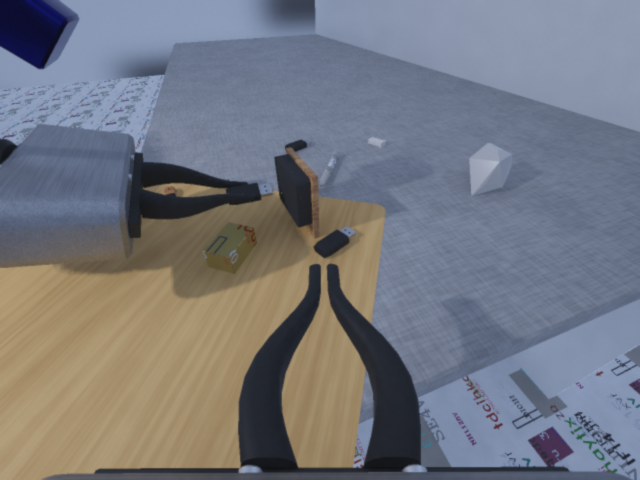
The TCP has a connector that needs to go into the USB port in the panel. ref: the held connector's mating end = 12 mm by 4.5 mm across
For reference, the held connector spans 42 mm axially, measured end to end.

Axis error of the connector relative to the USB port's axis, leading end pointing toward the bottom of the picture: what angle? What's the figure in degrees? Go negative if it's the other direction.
3
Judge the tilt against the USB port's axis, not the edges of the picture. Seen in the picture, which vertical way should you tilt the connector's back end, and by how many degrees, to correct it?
Down, 3°
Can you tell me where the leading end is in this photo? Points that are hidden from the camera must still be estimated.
(271, 188)
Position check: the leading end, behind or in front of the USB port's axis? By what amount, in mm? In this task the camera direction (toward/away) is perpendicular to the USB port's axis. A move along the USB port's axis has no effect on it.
Can't tell exactly from this view: somewhere between 11.0 mm in front and 8.0 mm behind. I'd look again from closer, or from another side.
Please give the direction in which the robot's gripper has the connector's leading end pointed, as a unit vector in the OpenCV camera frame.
[0.95, -0.23, 0.23]
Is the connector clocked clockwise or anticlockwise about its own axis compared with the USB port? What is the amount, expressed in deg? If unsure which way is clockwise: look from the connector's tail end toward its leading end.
Hard to tell from this view: somewhere between 36 degrees clockwise and 2 degrees anticlockwise. A closer look or another angle would help.
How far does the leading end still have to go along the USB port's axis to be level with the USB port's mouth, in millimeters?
10.0 mm
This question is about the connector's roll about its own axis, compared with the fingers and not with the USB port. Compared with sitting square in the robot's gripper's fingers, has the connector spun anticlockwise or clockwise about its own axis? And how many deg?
Hard to tell from this view: probably between 26 degrees clockwise and 12 degrees anticlockwise. A closer look or another angle would help.
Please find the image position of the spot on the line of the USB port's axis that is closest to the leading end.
(273, 200)
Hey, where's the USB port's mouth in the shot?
(282, 198)
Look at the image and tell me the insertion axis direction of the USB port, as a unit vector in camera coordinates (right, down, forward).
[0.91, -0.29, 0.30]
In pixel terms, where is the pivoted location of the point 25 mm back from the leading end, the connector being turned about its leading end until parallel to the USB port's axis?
(246, 195)
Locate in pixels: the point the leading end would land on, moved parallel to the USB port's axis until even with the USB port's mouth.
(281, 186)
